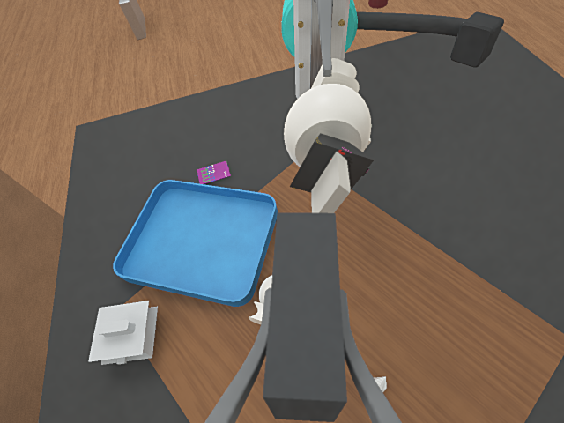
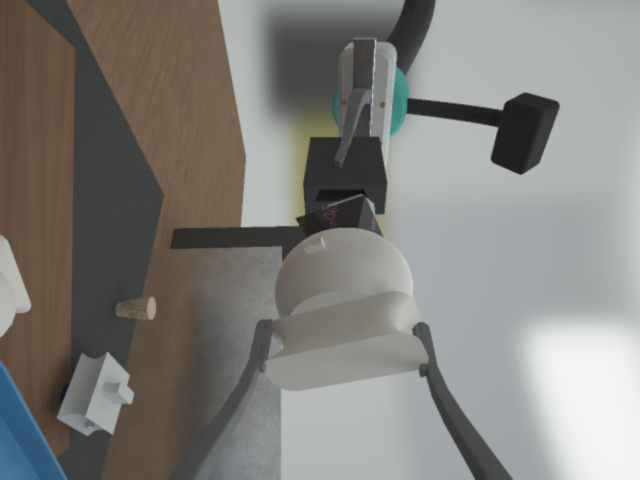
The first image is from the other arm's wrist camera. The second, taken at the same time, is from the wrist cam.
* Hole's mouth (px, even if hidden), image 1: (313, 247)
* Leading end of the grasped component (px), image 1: (331, 205)
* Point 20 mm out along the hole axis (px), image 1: (313, 213)
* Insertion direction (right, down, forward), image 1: [-0.05, 0.78, -0.62]
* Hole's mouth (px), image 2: (341, 195)
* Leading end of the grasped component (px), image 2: (342, 206)
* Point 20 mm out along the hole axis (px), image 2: (341, 215)
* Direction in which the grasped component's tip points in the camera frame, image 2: [0.05, -0.65, 0.76]
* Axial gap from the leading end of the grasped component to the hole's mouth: 24.8 mm
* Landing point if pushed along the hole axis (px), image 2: (342, 182)
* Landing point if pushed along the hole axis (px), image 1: (334, 247)

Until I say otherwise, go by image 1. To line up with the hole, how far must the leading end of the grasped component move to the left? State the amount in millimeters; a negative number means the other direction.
9.5

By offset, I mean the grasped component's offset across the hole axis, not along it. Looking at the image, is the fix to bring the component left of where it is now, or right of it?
The fix is to bring it left.

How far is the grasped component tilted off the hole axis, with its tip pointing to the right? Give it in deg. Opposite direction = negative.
1

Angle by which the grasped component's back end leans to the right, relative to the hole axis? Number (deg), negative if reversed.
-1

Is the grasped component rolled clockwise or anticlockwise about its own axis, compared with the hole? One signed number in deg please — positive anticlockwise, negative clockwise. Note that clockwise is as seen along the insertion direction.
22

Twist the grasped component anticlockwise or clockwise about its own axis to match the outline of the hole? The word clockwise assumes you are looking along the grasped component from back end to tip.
Clockwise

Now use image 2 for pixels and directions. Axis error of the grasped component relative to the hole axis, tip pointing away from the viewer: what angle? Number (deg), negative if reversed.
-1
